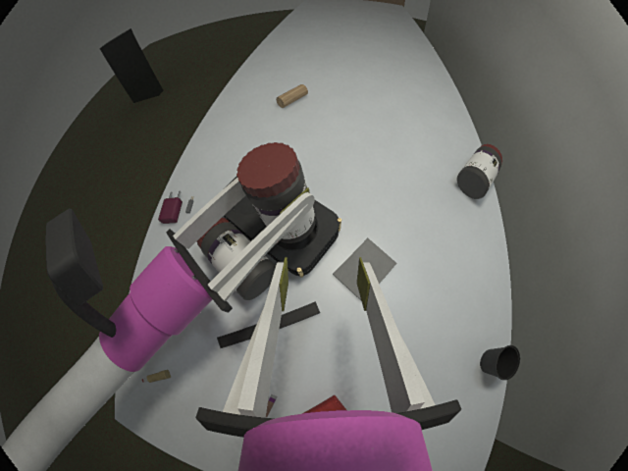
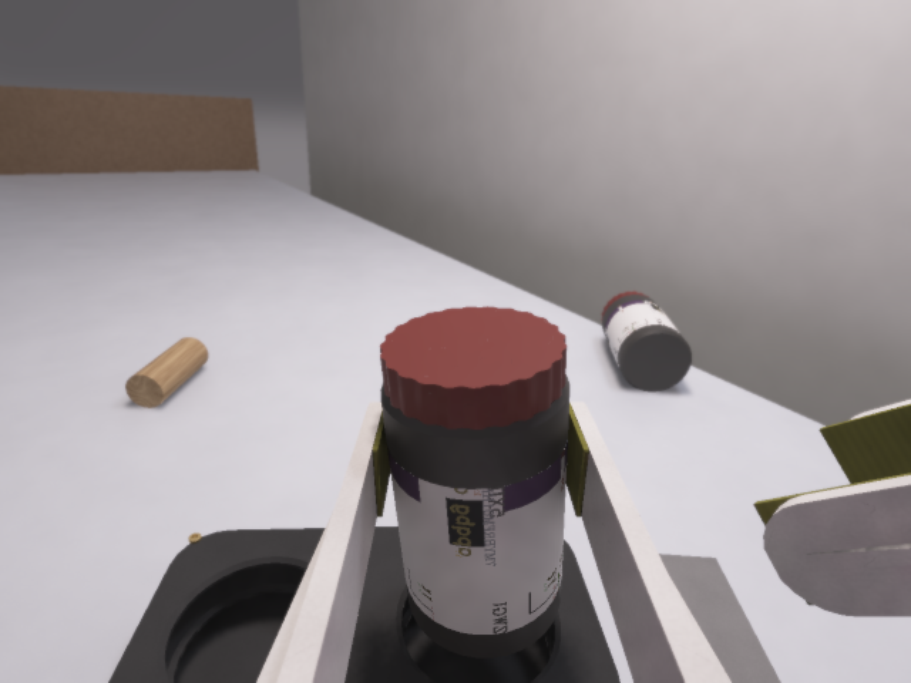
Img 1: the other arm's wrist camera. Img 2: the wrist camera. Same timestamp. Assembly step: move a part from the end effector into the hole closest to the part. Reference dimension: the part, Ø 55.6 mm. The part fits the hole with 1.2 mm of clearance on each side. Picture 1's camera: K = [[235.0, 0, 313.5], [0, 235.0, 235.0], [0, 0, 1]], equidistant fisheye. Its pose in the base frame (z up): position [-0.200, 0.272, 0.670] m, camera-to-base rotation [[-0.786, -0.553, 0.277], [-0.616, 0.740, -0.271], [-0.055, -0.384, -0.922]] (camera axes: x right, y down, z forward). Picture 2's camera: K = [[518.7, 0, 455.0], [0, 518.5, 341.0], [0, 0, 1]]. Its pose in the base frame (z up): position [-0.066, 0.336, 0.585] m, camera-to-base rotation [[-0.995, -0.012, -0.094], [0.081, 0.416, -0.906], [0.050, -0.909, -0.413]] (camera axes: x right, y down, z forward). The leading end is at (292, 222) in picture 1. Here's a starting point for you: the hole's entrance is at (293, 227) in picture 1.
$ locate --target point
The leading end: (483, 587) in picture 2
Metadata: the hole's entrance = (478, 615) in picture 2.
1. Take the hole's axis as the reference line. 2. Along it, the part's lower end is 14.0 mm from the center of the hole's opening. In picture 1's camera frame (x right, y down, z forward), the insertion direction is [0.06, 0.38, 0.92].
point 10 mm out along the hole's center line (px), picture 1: (291, 223)

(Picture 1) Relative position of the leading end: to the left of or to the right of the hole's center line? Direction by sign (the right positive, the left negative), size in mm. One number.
1.1

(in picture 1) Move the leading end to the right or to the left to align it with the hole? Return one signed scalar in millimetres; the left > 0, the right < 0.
1.1
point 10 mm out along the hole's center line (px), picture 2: (480, 596)

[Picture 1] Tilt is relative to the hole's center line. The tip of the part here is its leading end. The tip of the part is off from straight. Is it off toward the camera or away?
toward

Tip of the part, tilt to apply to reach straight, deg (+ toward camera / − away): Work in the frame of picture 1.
-5°
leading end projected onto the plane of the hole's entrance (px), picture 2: (481, 613)

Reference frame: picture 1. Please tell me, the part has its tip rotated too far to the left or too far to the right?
Too far to the right.

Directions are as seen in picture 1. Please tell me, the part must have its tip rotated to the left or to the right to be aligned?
To the left.
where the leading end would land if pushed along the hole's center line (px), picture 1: (294, 227)
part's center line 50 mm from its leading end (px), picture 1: (281, 198)
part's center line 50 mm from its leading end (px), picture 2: (478, 481)

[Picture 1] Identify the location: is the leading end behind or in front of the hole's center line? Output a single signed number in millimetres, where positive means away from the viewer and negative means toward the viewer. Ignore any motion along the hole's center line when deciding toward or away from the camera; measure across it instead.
-0.6

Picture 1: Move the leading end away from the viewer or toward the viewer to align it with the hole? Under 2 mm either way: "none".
none
